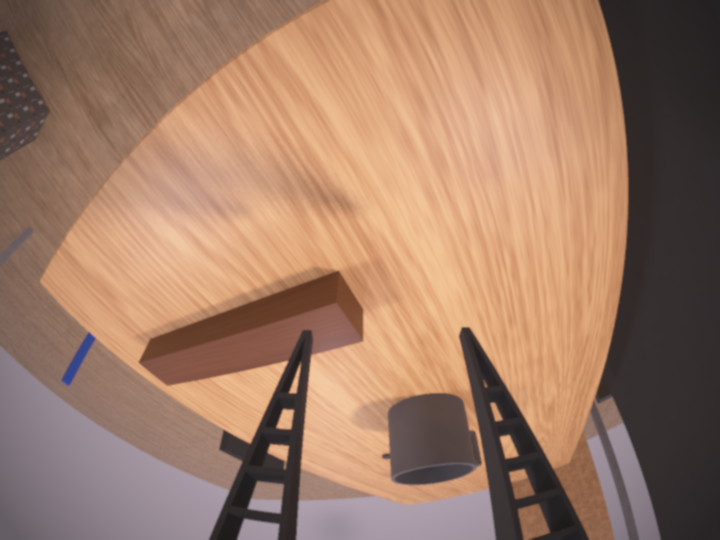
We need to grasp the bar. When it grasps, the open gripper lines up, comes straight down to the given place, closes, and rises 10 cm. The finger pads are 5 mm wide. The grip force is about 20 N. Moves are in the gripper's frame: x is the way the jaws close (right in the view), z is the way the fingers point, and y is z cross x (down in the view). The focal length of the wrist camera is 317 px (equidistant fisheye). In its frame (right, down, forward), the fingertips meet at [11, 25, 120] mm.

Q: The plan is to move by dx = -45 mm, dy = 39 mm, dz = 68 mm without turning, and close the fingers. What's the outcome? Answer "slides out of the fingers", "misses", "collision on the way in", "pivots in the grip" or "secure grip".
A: slides out of the fingers
